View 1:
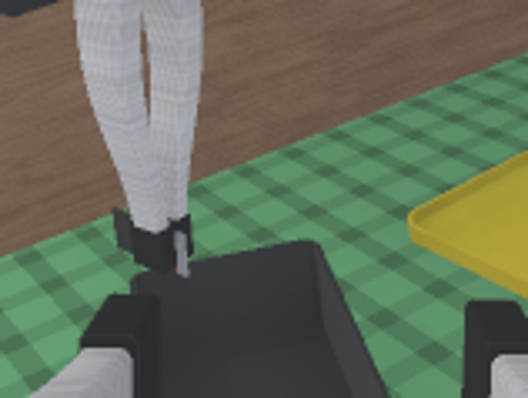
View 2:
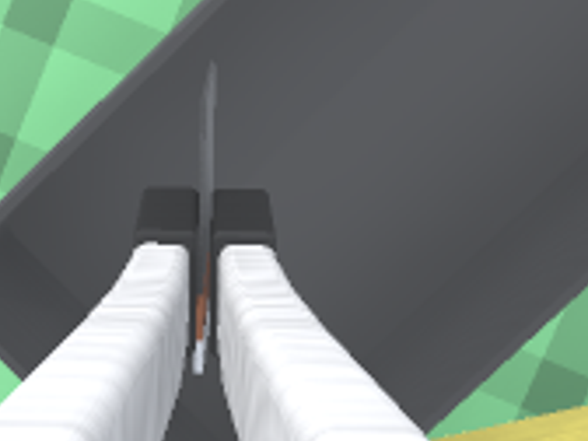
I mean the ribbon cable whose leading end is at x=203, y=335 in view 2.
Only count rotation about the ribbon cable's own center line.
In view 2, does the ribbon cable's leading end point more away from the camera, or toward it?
Away
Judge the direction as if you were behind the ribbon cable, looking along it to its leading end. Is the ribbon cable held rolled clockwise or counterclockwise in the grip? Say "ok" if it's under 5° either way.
ok
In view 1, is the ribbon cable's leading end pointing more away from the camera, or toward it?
Toward
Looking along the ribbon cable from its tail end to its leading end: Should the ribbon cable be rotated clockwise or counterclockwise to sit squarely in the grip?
Counterclockwise
